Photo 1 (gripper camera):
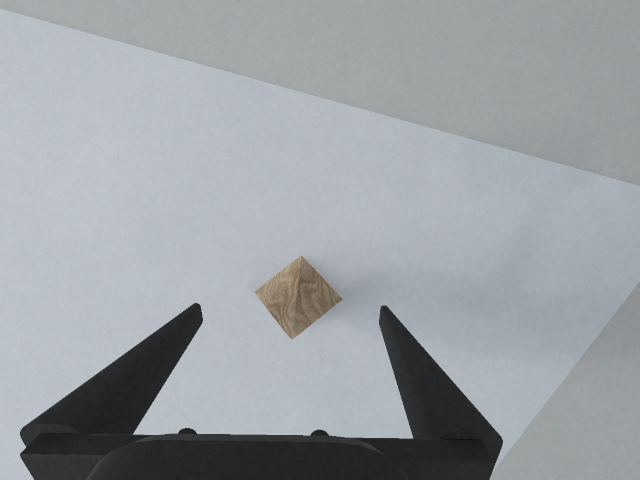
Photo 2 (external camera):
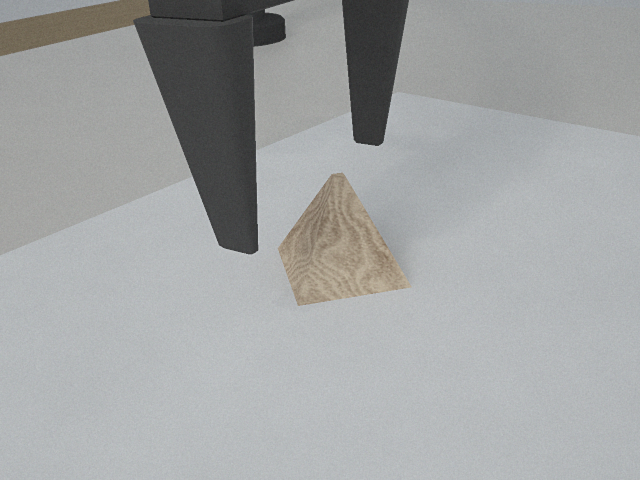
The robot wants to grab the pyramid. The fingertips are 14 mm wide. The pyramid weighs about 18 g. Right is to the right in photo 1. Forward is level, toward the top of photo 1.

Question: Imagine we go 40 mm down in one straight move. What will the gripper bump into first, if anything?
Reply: The table
